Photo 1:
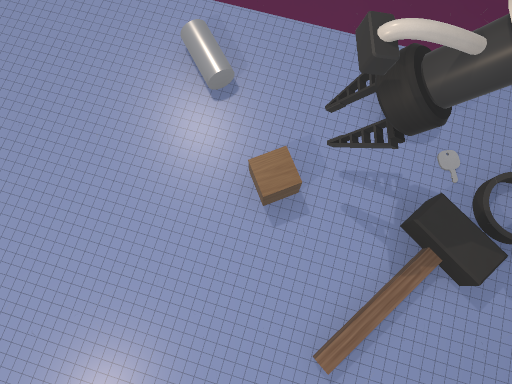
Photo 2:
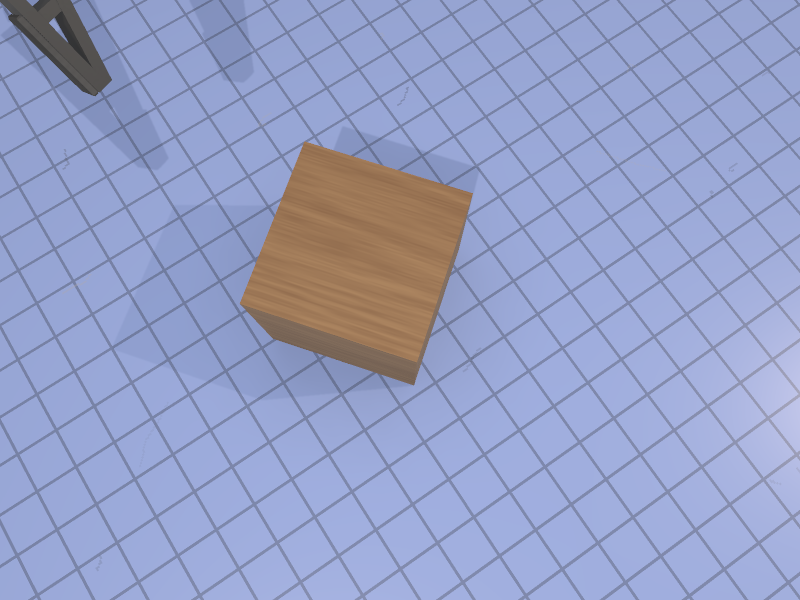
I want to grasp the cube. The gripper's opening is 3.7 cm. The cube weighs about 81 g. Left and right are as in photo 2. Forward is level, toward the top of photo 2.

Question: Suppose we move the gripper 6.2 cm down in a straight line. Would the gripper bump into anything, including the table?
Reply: No
